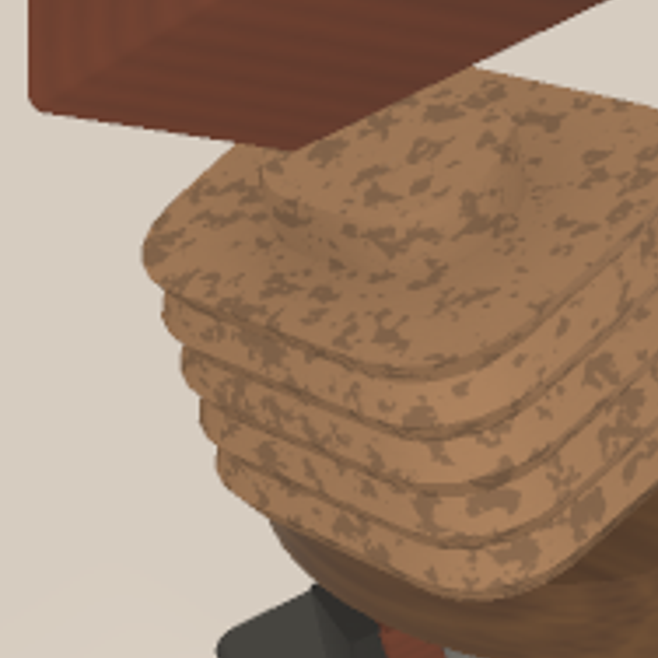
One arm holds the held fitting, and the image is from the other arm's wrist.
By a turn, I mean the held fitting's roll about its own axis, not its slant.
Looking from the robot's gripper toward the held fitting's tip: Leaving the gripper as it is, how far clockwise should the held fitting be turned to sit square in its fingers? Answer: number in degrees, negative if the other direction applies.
-23
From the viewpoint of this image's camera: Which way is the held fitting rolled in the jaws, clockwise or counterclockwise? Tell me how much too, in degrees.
Counterclockwise, 23 degrees
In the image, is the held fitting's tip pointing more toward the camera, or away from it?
Toward
